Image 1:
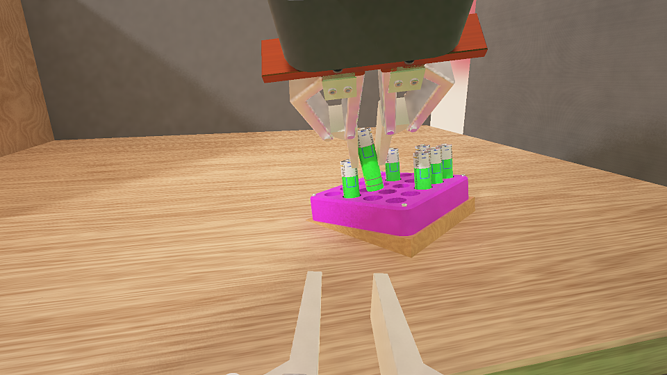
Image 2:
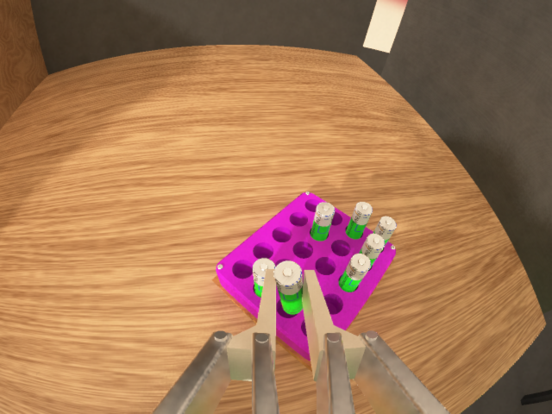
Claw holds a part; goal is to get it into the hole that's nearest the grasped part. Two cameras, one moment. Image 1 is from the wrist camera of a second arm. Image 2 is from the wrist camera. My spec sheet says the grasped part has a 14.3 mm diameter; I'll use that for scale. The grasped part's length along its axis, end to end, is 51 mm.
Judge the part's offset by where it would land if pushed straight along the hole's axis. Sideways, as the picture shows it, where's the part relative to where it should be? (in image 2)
Too far right
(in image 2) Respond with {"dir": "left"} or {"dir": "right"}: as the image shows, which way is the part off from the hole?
{"dir": "right"}
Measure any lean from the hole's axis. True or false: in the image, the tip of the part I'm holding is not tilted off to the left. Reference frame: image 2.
True
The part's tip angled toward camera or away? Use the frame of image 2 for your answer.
away
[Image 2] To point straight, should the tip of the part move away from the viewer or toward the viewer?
toward
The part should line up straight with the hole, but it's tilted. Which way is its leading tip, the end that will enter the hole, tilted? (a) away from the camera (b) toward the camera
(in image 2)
a
